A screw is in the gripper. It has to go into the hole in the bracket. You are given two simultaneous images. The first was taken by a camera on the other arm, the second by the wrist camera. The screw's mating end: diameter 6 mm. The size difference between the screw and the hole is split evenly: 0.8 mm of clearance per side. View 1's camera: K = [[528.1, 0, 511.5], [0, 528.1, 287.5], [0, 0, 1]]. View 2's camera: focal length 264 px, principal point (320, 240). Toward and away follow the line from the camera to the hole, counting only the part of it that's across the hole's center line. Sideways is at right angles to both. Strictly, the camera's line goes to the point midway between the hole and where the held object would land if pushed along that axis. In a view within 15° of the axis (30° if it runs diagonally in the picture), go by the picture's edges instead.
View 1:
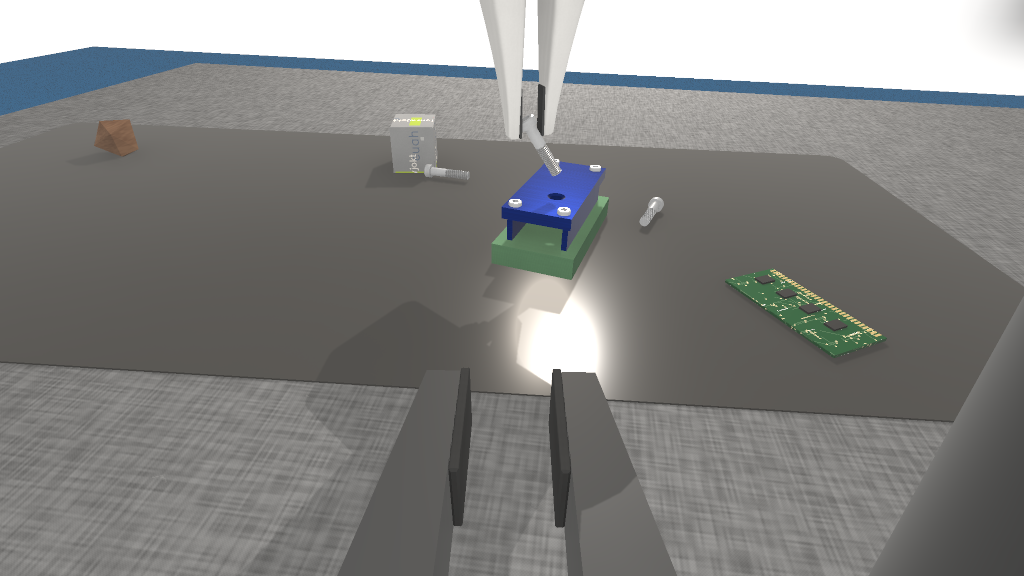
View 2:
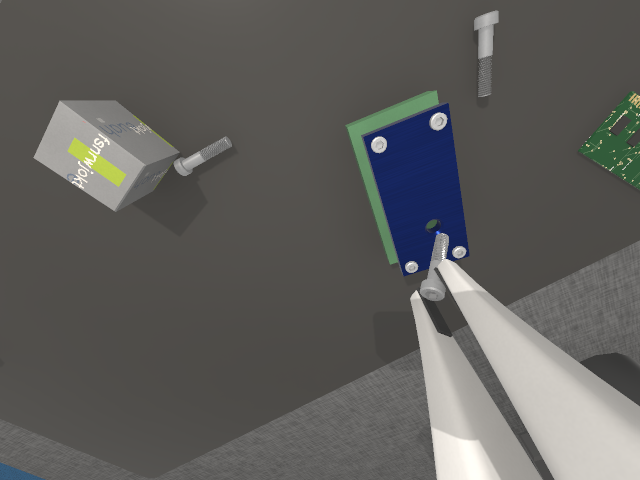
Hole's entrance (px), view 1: (556, 196)
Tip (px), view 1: (556, 173)
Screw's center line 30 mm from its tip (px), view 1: (527, 123)
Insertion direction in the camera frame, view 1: [-0.03, 0.84, 0.54]
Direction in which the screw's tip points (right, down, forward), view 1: [0.52, 0.73, 0.45]
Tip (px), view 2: (442, 237)
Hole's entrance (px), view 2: (434, 227)
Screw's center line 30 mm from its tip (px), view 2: (432, 289)
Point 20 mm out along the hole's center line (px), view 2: (452, 246)
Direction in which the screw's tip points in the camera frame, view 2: [0.40, -0.71, 0.58]
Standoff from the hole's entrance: 12.6 mm
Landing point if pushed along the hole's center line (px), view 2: (432, 226)
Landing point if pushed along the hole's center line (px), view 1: (555, 195)

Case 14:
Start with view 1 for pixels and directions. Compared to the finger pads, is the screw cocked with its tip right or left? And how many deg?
Right, 28°

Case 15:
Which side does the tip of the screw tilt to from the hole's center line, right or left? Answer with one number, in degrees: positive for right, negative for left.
33

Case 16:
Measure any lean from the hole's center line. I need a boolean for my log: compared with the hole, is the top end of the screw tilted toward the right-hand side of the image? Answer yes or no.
no
